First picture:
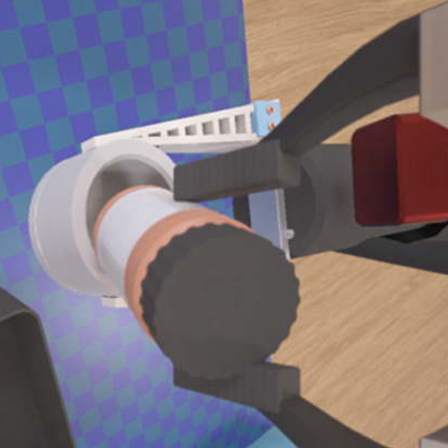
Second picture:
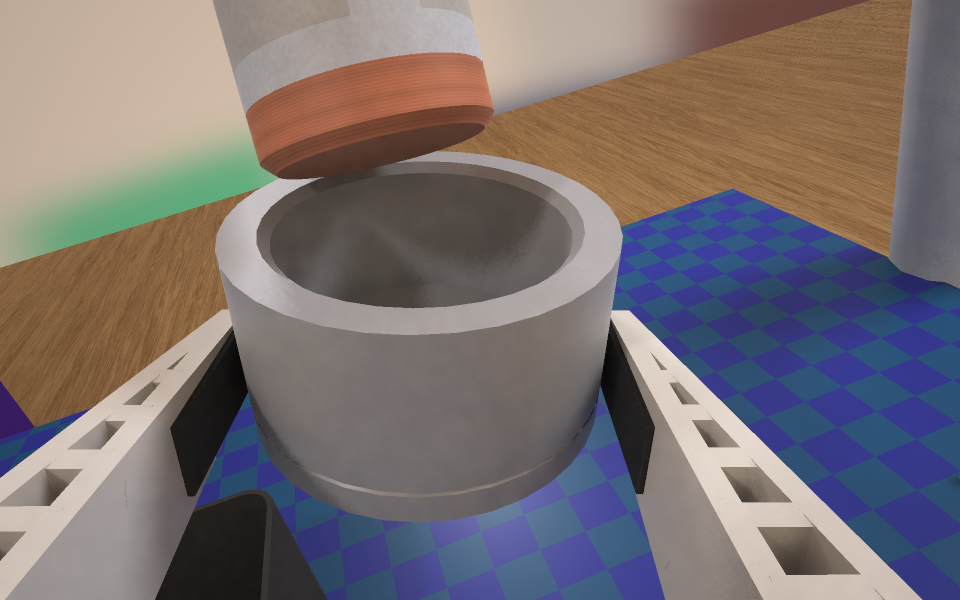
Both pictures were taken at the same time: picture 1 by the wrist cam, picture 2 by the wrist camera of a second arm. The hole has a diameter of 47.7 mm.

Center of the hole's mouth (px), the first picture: [138, 218]
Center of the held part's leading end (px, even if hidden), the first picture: [142, 235]
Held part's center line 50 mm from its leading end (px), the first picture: [190, 277]
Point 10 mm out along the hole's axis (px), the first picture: [155, 216]
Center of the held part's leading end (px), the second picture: [383, 153]
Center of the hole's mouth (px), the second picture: [423, 219]
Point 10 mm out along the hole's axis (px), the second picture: [421, 159]
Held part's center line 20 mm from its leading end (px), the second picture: [350, 26]
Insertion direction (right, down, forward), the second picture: [-0.02, 0.84, 0.54]
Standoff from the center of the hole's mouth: 8.5 mm
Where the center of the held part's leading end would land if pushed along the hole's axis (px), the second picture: [386, 201]
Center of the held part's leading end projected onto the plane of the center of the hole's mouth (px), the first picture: [128, 237]
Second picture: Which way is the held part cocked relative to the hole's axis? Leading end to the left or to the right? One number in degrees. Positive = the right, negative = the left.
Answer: 12
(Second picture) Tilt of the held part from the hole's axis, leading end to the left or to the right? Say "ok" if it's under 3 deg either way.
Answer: Right
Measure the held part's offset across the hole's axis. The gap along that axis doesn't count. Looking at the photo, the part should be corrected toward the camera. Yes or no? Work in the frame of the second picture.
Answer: Yes
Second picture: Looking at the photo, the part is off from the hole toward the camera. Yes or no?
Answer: No
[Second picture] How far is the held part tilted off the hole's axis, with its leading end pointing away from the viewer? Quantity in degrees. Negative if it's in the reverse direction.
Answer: -27
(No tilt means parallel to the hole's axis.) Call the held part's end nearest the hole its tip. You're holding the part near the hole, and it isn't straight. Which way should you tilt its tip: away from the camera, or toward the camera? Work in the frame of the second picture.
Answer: away
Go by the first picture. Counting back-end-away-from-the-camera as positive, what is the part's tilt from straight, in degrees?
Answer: -26 degrees
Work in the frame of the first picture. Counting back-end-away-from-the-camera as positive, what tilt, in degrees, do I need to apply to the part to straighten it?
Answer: 26 degrees
